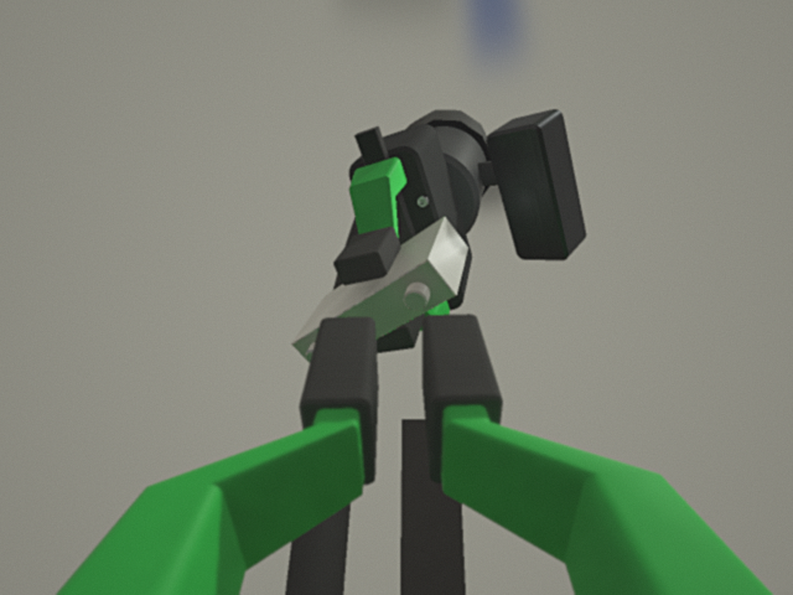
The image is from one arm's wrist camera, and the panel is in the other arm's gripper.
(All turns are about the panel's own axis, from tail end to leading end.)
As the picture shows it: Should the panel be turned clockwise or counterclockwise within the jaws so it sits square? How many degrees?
20 deg clockwise
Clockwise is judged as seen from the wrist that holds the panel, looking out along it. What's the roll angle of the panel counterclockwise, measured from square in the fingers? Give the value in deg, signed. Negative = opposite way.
-20
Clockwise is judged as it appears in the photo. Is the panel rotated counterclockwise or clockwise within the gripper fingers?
Counterclockwise
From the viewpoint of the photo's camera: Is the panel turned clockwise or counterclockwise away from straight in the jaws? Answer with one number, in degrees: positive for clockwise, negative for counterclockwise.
-20
